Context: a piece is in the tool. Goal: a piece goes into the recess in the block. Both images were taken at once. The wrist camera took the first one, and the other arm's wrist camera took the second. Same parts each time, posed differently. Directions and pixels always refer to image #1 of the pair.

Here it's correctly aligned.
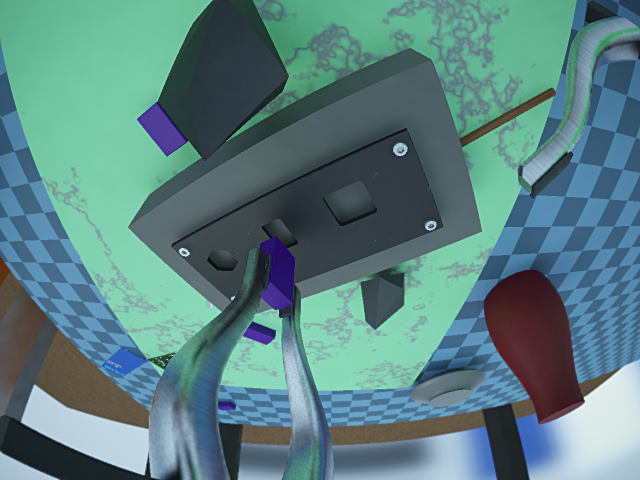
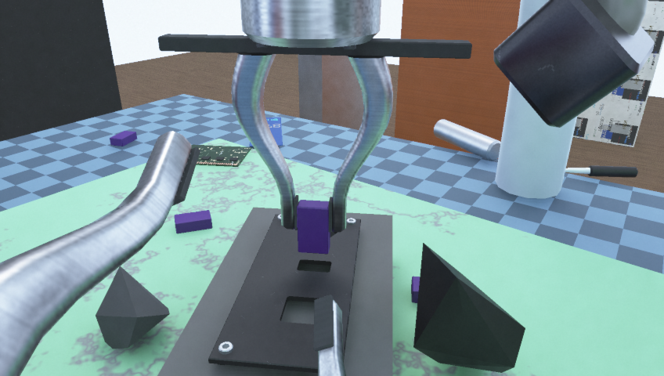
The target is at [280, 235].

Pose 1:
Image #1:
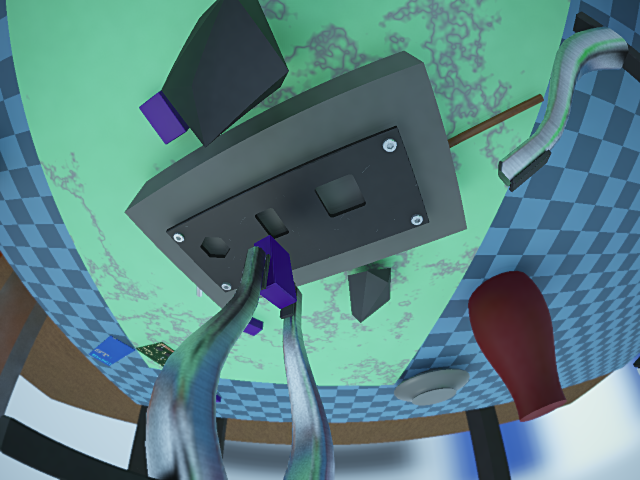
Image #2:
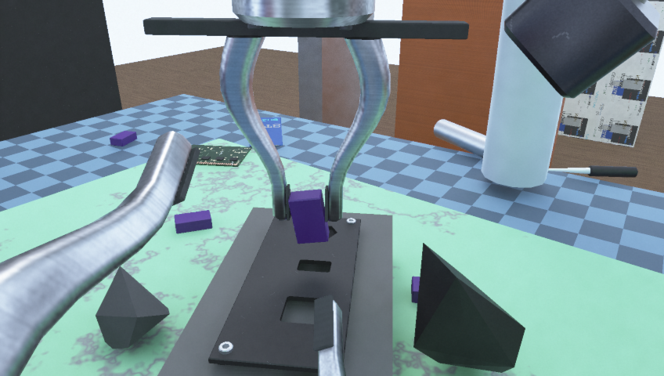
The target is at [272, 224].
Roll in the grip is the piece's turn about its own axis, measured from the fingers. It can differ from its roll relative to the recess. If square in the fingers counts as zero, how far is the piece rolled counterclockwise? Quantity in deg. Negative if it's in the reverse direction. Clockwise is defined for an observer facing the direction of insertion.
0
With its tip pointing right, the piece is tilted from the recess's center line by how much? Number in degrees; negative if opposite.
-11
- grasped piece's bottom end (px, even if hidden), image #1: [271, 248]
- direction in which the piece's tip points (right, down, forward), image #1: [-0.18, -0.70, 0.69]

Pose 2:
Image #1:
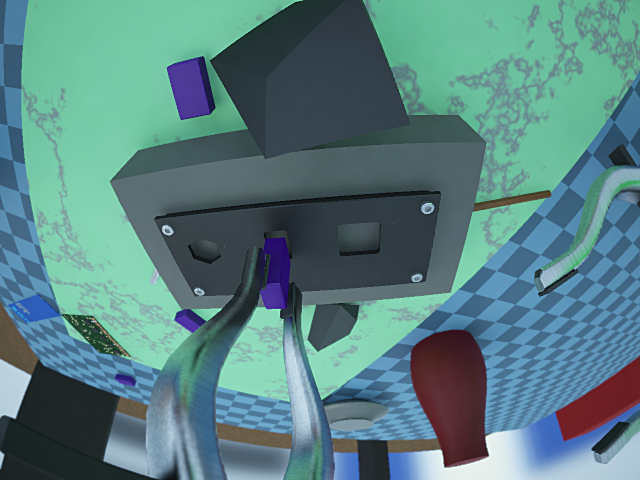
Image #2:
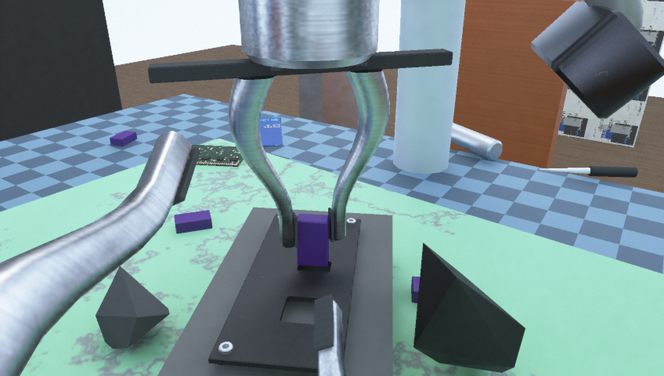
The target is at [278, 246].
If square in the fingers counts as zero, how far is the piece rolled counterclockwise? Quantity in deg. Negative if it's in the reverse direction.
-23
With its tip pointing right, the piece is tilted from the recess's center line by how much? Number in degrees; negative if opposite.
0
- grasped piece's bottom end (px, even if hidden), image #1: [278, 250]
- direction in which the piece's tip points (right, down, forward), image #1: [0.00, -0.66, 0.75]

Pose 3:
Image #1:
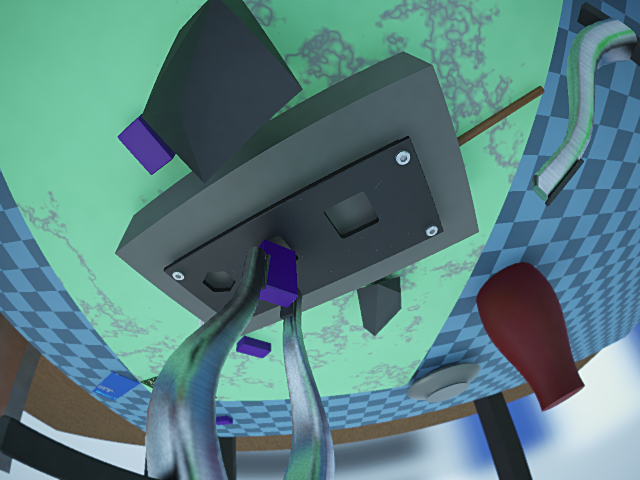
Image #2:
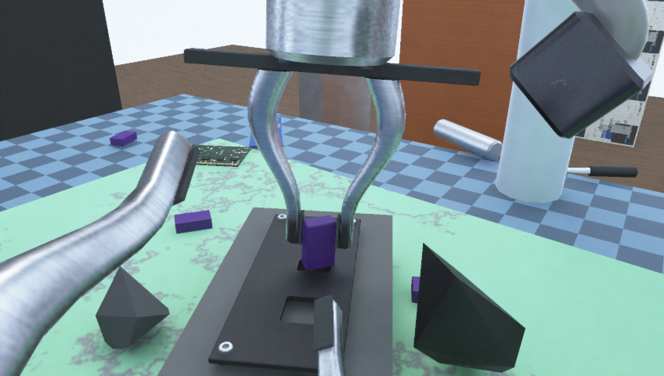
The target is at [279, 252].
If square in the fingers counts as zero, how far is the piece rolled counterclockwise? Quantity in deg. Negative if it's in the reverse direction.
29
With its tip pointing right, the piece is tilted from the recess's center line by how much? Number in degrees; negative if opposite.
1
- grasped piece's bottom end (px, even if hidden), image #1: [275, 251]
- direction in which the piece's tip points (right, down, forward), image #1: [-0.09, -0.63, 0.77]

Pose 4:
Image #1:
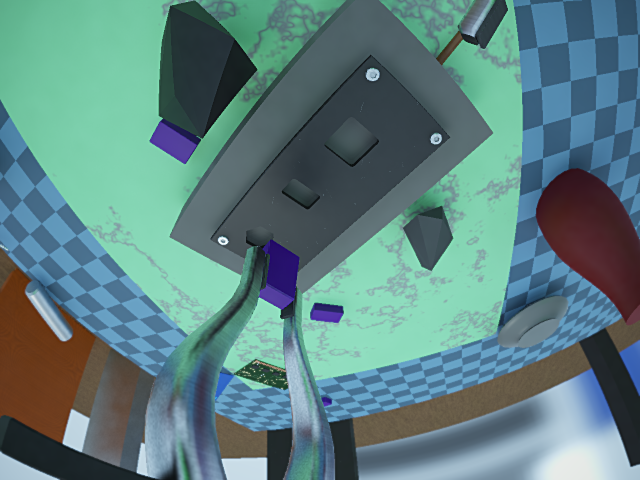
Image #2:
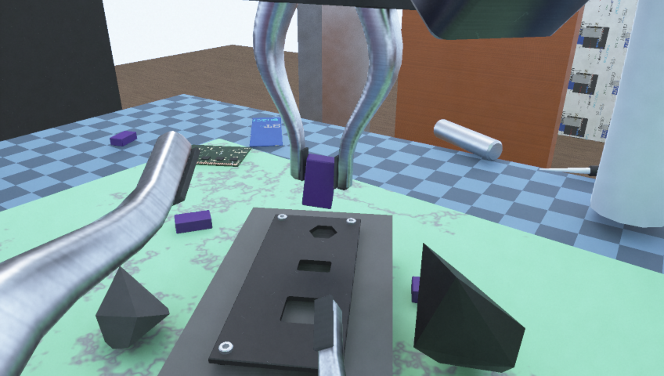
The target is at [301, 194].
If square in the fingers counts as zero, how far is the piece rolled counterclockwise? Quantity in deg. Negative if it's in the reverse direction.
23
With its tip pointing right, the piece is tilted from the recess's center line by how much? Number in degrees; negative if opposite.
5
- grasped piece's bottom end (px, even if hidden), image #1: [280, 253]
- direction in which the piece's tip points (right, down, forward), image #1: [0.03, -0.59, 0.81]
